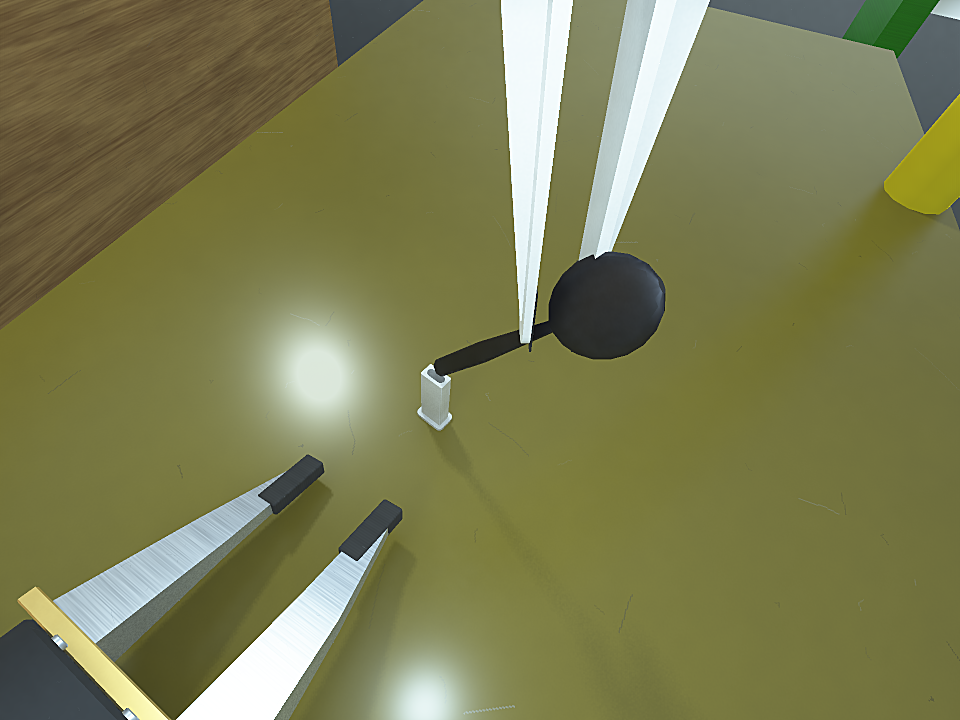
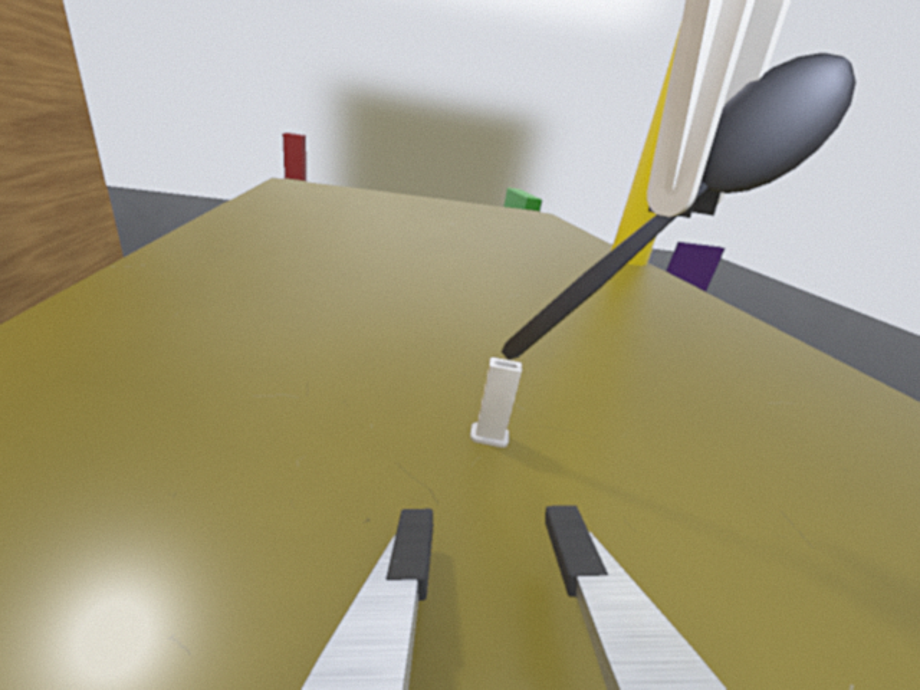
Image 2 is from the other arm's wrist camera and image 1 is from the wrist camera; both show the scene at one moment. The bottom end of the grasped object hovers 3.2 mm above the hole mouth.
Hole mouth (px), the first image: (435, 375)
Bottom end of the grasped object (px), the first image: (436, 369)
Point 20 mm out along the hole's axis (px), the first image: (436, 350)
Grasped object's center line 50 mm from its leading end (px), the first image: (489, 349)
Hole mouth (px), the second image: (505, 364)
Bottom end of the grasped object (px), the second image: (505, 355)
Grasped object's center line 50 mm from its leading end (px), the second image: (604, 270)
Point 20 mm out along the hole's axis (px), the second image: (516, 320)
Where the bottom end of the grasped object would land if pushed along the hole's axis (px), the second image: (503, 362)
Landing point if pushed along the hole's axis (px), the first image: (436, 372)
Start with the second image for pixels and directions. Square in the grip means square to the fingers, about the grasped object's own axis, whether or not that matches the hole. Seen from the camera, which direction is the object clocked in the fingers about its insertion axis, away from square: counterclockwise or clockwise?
counterclockwise
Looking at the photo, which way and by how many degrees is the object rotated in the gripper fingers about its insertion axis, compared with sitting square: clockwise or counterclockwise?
counterclockwise, 22°
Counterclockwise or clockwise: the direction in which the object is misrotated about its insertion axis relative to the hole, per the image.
clockwise
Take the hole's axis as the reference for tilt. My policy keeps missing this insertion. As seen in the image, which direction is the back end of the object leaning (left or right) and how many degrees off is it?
Right, 33 degrees
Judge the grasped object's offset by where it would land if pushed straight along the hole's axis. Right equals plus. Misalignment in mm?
-1.1 mm
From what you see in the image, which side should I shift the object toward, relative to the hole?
The right
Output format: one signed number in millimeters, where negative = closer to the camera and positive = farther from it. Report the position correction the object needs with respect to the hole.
-1.2
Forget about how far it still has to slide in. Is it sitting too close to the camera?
No
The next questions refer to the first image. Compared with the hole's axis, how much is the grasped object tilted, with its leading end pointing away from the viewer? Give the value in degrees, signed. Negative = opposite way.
24
